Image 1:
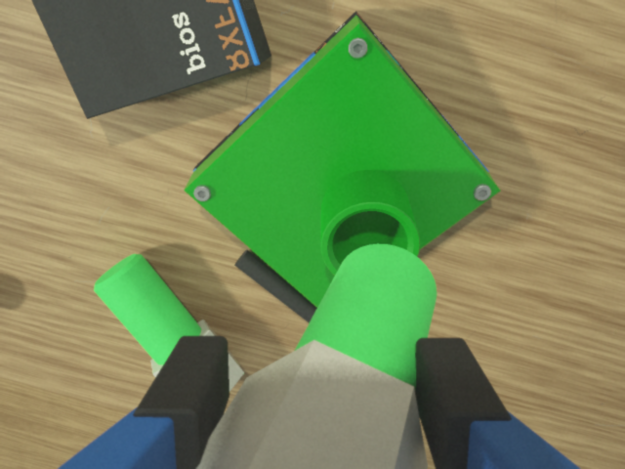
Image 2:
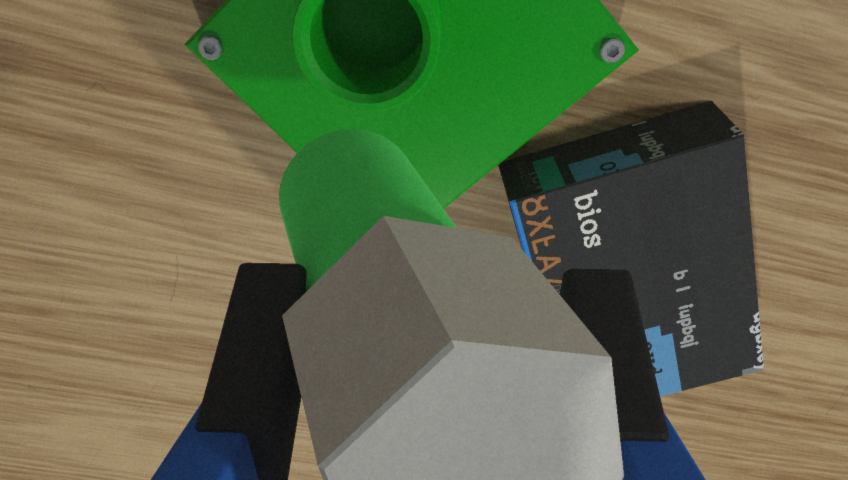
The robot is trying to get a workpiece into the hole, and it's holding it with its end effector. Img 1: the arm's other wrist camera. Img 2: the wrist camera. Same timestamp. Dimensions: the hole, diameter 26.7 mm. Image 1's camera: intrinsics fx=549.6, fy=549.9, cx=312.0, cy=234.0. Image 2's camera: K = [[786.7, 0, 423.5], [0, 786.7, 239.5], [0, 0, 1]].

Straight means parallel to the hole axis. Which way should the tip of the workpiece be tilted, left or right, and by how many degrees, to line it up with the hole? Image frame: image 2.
Right, 17 degrees

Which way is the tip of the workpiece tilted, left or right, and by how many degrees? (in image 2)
Left, 17 degrees

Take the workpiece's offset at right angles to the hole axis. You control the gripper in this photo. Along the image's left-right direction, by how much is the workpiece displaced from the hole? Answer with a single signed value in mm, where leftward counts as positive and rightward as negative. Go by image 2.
-5.4 mm

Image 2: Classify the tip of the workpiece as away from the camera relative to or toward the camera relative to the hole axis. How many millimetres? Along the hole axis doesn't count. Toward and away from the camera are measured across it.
16.3 mm away

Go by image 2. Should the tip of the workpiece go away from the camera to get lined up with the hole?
no
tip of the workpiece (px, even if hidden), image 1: [387, 284]
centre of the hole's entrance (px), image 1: [370, 247]
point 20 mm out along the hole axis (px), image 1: [375, 279]
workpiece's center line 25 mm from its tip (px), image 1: [364, 344]
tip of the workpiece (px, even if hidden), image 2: [346, 190]
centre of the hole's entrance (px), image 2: [365, 41]
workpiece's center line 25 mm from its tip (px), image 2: [376, 252]
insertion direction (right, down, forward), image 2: [0.02, -0.46, 0.89]
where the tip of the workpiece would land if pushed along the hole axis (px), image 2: [367, 112]
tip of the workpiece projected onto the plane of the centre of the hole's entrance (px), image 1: [372, 203]
